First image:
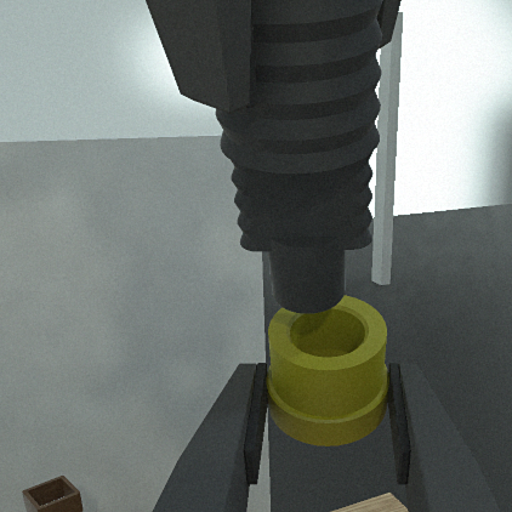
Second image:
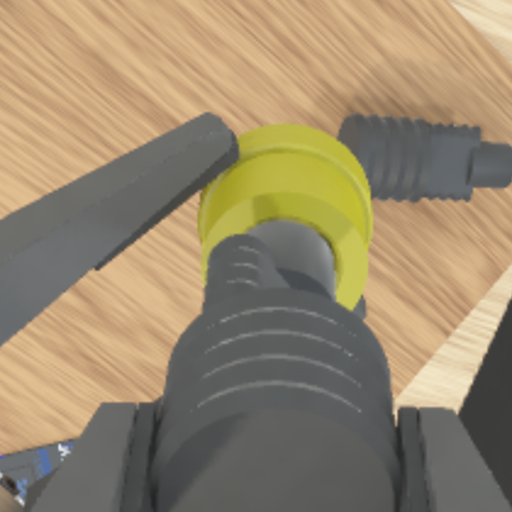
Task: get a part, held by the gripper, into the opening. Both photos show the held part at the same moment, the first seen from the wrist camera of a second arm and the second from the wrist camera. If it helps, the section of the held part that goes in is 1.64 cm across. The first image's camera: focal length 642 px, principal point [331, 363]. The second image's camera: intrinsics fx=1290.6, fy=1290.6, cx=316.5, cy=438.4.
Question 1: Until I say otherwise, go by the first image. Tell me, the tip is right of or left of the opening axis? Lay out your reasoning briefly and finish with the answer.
Tip at [309, 292], opening at [327, 329]
Gap along the axis ≈ 8.4 mm
Pushed straight in, it lands at [309, 321]
Its miss has a component of 17.5 px left
Scale that way ≈ 4.33 px/mm
Offset = 17.5 / 4.33 = 4.0 mm
Final answer: Left
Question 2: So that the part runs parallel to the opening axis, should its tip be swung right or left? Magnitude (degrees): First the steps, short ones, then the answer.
Tip at [309, 292]
50 mm back along its center line: [295, 54]
If it were straight, that would be at [302, 55]
The difference has a component of 7.2 px left
At about 5.85 px/mm, that's 7.2 / 5.85 = 1.2 mm
Its back end leans asin(1.2 / 50) = 1° that way, so its tip points right
Final answer: 1° left
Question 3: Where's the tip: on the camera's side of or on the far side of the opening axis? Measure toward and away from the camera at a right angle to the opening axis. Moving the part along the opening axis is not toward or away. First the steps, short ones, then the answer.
The first image: tip at [309, 292], opening at [327, 329]
The second image: tip at [281, 266], opening at [284, 268]
Let g be the gap along the axis, d the offset away from the first image's camera, and s the offset to the right in the first image
s ≈ -4.0 mm
In the first image it looks 8.2 mm out along the axis: 0.77 g + 0.64 d + 0.01 s = 8.2
In the second image it looks -0.3 mm out along the axis: 0.48 g - 0.56 d + 0.67 s = -0.3
Solving: g = 8.3 mm, d = 2.9 mm
Final answer: Far side
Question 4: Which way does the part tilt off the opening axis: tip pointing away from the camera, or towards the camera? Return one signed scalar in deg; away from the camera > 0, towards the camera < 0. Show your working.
Tip at [309, 292]
50 mm back along its center line: [295, 54]
If it were straight, that would be at [302, 55]
The difference has a component of 1.9 px away from the camera
At about 1.94 px/mm, that's 1.9 / 1.94 = 1.0 mm
Its back end leans asin(1.0 / 50) = 1° that way, so its tip points towards the camera
Final answer: -1
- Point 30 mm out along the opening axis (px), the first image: [327, 212]
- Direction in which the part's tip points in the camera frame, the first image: [0.03, 0.74, 0.67]
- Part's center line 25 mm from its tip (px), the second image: [279, 348]
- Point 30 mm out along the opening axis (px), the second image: [282, 369]
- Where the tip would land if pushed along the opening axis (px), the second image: [282, 241]
